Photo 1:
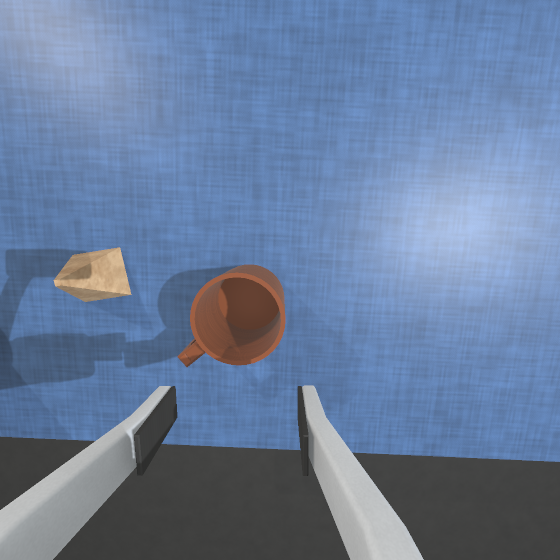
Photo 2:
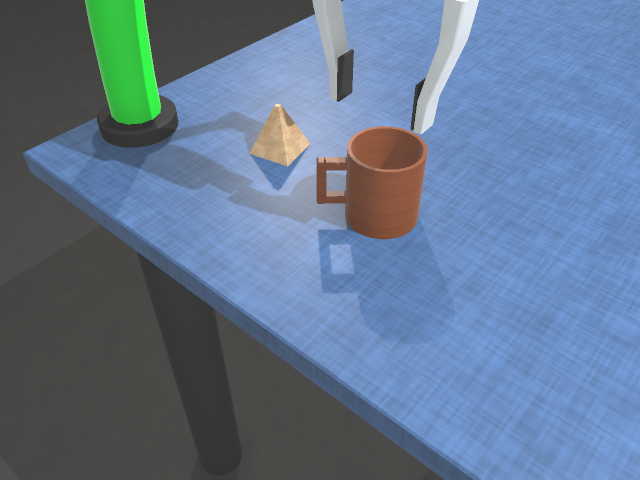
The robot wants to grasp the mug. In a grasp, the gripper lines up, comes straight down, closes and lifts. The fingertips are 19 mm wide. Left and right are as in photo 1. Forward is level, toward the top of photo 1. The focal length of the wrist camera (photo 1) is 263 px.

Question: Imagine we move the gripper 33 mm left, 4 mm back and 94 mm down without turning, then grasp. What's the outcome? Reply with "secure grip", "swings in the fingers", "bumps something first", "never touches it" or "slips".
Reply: bumps something first

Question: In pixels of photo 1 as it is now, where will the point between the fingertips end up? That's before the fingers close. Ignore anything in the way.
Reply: (218, 343)

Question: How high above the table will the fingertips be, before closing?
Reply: 39 mm
